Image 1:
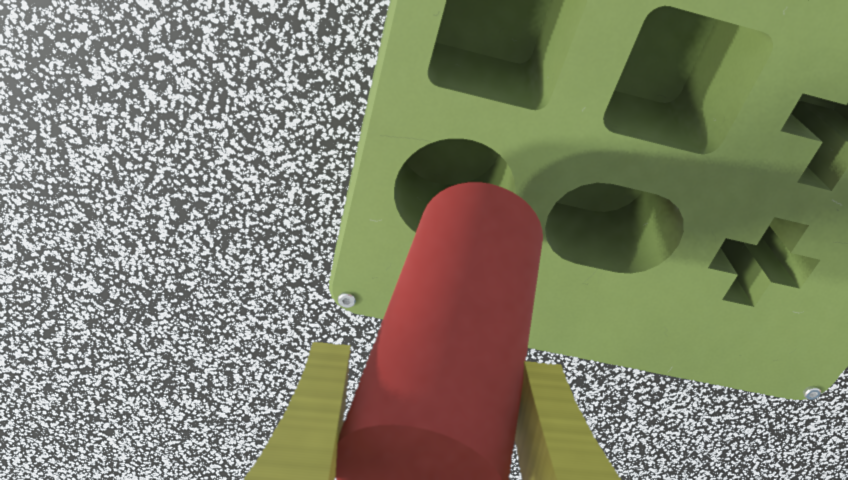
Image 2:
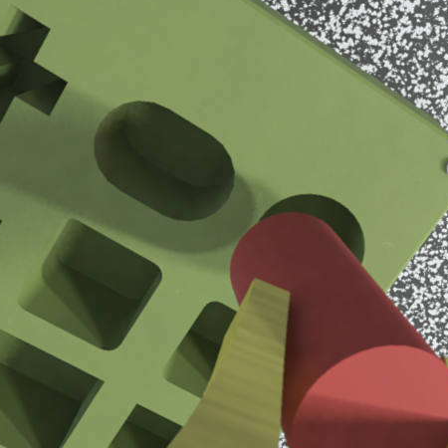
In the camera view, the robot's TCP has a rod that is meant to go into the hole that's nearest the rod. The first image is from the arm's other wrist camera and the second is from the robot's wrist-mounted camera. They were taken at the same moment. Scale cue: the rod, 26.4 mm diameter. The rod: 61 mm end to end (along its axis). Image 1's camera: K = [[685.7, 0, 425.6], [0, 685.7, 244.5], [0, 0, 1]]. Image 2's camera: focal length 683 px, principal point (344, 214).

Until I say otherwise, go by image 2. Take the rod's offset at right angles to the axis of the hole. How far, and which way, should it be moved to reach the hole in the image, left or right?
4.8 mm right
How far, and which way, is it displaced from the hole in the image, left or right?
4.8 mm left
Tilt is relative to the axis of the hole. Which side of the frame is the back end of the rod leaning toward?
Right
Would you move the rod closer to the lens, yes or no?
No
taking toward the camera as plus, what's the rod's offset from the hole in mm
+2.0 mm
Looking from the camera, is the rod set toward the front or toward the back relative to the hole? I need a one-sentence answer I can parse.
It is set toward the front.
